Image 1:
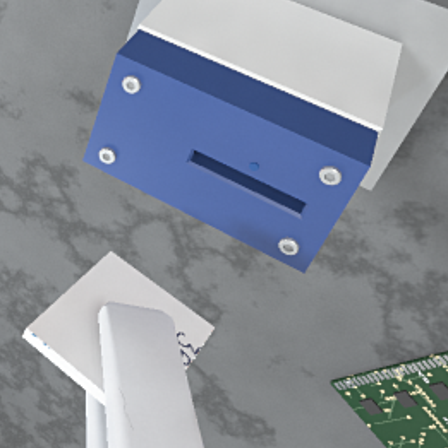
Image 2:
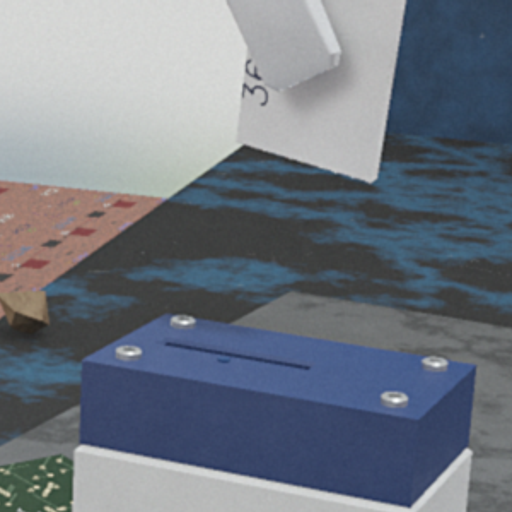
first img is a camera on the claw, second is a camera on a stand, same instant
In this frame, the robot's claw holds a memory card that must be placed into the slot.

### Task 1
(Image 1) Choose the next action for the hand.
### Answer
Tilt the memory card's tail end 8 degrees right and 10 degrees away from the camera, pivoting on its leading end. Twist it 3 degrees counterclockwise, as seen from its tail end. Shift the memory card 5.9 mm right and 10.5 mm toward the camera. Then guide it straight in.
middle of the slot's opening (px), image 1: (245, 183)
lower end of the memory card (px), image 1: (159, 291)
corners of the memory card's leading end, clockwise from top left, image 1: (111, 250), (215, 326), (210, 334), (107, 257)
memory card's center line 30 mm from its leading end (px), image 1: (86, 373)
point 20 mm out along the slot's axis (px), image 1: (220, 238)
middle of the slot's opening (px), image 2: (235, 353)
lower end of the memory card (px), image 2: (305, 160)
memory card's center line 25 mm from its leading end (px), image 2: (326, 9)
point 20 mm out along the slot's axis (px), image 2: (242, 231)
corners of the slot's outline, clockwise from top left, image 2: (160, 343), (168, 338), (312, 363), (305, 368)
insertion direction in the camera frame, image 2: [-0.06, 0.95, 0.31]
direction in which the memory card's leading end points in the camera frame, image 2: [-0.11, 0.85, 0.51]
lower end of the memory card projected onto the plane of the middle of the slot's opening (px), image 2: (292, 343)
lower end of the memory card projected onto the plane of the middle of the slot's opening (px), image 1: (204, 203)
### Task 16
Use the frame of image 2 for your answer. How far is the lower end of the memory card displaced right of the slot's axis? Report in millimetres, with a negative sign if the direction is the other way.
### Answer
9.2
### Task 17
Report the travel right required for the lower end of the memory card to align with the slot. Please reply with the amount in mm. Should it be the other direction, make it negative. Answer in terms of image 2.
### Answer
-9.2
